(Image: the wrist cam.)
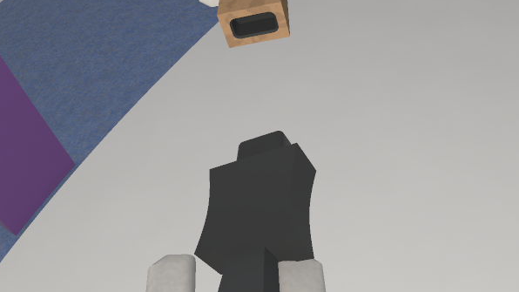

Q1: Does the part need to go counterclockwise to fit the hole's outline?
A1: No

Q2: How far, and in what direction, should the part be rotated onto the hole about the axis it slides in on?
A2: 15 degrees clockwise

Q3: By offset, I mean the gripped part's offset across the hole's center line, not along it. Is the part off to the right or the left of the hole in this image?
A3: The right

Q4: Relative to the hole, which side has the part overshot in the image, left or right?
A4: Right

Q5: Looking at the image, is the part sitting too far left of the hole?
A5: No

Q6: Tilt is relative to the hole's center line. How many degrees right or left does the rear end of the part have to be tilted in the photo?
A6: 4° right.

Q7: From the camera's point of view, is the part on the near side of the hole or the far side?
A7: The far side.
